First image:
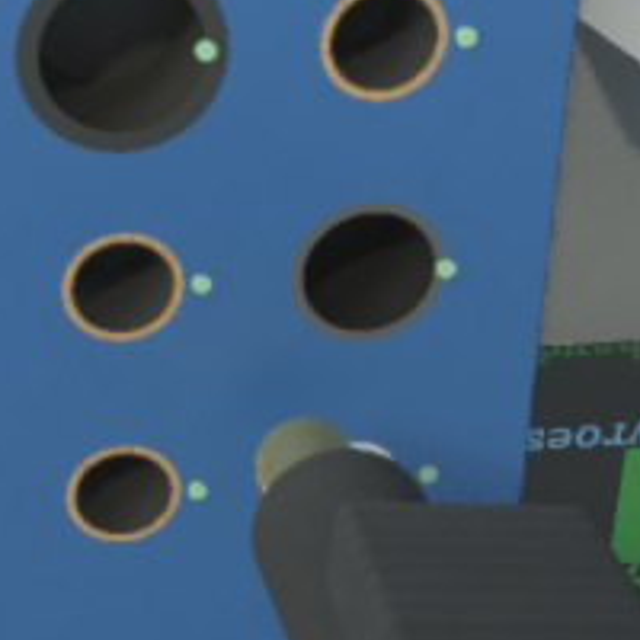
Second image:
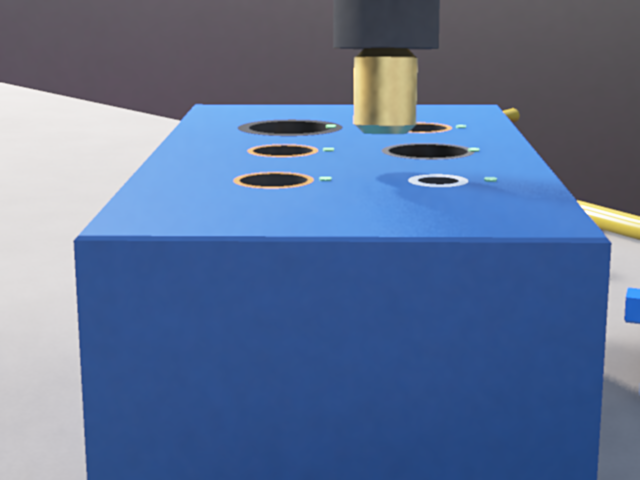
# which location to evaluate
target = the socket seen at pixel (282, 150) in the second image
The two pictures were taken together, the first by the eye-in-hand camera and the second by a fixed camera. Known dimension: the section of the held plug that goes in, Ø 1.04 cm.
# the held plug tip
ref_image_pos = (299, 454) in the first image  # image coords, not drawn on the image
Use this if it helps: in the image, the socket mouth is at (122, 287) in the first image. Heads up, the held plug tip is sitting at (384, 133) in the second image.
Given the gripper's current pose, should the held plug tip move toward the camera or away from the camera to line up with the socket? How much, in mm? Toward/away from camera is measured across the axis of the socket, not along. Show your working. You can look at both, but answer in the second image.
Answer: The second image: tip at (384, 133), socket at (282, 150)
The first image: tip at (299, 454), socket at (122, 287)
Let g be the gap along the axis, d the offset away from the second image's camera, and s the offset to the right in the second image
s ≈ 17.7 mm
In the second image it looks 2.7 mm out along the axis: 0.98 g + 0.18 d - 0.01 s = 2.7
In the first image it looks 21.6 mm out along the axis: 0.52 g - 0.83 d + 0.19 s = 21.6
Solving: g = 6.3 mm, d = -18.1 mm
So: Away, 18.1 mm
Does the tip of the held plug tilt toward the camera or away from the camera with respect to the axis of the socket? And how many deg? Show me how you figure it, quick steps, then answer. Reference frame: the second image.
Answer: Tip at (384, 133)
20 mm back along its center line: (386, 11)
If it were straight, that would be at (386, 11)
The difference has a component of 1.2 px away from the camera
At about 0.49 px/mm, that's 1.2 / 0.49 = 2.4 mm
Its tail end leans asin(2.4 / 20) = 7° that way, so its tip points toward the camera
So: Toward, 7°
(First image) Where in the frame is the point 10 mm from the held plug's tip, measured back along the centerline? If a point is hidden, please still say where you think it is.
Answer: (327, 506)
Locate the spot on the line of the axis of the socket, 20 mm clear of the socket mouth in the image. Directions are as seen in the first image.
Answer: (154, 399)
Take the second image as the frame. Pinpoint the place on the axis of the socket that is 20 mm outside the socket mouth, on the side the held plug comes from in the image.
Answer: (281, 40)
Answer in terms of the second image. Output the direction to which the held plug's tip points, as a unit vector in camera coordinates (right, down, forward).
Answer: [-0.01, 0.99, 0.13]
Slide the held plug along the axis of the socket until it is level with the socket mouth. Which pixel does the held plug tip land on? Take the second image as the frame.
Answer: (384, 170)
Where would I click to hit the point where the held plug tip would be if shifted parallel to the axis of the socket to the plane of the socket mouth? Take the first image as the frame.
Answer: (284, 418)
